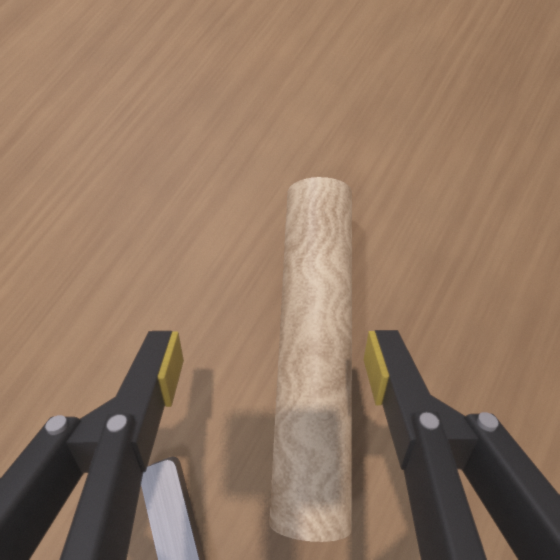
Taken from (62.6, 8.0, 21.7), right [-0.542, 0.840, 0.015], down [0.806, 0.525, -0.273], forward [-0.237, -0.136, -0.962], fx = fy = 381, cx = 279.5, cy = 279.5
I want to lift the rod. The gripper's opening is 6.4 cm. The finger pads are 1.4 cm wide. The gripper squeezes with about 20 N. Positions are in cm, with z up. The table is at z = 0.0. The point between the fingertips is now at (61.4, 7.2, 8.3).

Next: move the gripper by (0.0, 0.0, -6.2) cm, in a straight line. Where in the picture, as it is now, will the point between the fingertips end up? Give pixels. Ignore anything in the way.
(273, 358)

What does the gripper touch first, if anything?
The rod

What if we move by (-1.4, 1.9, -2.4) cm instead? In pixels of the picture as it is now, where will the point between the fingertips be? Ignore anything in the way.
(330, 348)

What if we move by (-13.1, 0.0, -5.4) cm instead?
(400, 159)

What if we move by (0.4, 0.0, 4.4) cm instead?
(264, 340)
